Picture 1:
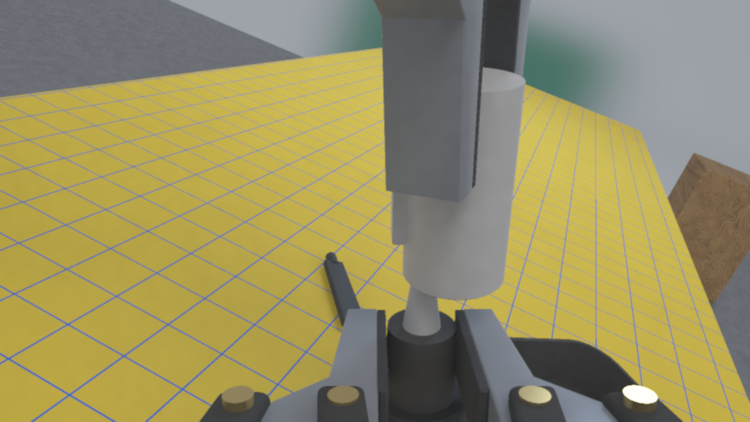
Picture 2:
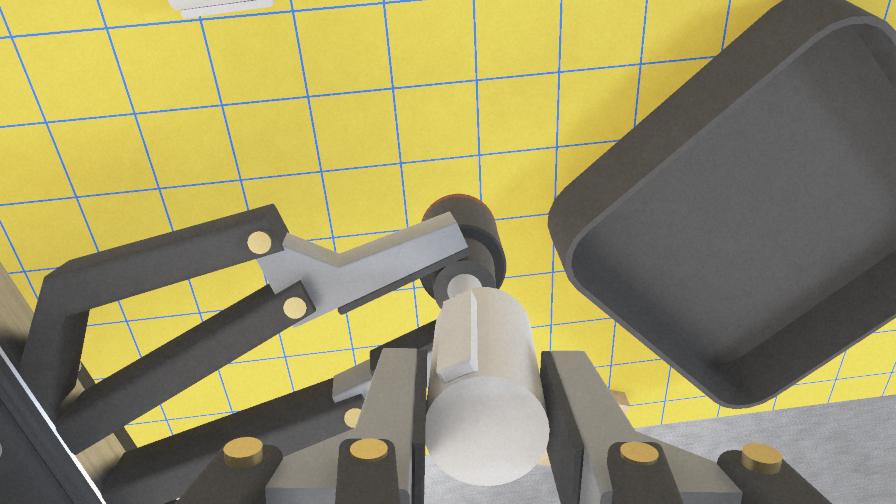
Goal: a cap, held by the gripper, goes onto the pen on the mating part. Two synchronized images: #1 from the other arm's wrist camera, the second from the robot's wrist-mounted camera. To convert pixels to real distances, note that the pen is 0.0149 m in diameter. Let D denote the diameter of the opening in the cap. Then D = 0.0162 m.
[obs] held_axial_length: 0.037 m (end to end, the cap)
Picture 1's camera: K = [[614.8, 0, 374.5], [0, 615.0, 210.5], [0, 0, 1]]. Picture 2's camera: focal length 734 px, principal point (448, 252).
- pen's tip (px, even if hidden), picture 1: (423, 278)
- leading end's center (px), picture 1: (452, 273)
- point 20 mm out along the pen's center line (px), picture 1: (426, 178)
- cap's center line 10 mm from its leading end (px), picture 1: (456, 226)
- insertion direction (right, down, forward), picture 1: [0.00, 0.93, 0.37]
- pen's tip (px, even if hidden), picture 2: (466, 307)
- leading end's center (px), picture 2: (482, 331)
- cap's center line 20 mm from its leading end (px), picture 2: (484, 378)
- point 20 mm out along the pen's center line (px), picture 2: (471, 349)
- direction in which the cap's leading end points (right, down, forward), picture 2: [0.03, -0.31, 0.95]
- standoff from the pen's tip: 0.001 m
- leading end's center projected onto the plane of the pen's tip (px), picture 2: (482, 329)
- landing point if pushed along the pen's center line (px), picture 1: (452, 276)
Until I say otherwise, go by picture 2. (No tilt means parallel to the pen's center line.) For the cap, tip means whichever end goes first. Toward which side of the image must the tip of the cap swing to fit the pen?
Left
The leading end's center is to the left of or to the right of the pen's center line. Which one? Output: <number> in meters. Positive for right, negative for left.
0.003
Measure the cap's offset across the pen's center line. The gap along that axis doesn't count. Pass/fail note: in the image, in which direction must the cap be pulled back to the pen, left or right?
Left
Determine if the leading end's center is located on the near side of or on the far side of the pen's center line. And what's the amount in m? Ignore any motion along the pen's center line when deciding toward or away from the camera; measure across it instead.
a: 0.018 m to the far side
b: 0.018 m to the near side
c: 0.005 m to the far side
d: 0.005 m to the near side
c
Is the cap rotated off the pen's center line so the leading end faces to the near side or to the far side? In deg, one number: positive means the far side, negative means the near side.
-1
